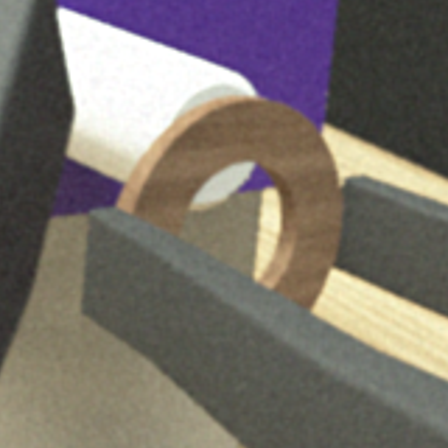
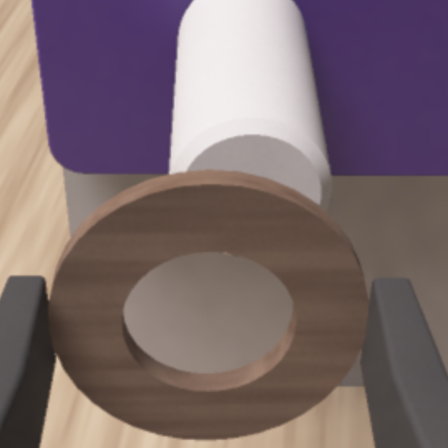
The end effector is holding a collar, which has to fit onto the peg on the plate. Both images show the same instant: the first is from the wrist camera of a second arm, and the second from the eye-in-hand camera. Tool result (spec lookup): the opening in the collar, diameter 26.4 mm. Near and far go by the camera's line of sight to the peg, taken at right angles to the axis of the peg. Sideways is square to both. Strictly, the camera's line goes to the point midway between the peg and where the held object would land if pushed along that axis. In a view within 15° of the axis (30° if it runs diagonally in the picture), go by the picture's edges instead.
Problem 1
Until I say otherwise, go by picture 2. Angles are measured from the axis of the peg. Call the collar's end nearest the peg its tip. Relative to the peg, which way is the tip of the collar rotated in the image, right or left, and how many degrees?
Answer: Left, 2 degrees

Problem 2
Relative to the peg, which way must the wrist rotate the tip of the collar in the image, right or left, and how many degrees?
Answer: Right, 2 degrees

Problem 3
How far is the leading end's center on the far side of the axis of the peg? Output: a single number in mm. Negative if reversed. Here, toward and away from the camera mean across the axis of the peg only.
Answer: 11.6

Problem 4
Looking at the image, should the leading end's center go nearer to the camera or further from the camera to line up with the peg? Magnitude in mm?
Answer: 11.6 mm nearer

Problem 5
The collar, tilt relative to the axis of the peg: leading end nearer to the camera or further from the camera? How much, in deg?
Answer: 3° further
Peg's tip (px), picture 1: (213, 143)
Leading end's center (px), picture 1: (222, 232)
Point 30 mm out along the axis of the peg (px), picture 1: (322, 189)
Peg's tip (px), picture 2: (250, 197)
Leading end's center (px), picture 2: (208, 308)
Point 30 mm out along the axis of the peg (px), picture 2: (256, 321)
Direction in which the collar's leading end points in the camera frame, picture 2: [-0.02, -0.62, 0.79]
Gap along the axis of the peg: 13.0 mm
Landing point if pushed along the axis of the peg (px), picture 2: (208, 258)
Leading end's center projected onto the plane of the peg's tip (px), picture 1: (177, 211)
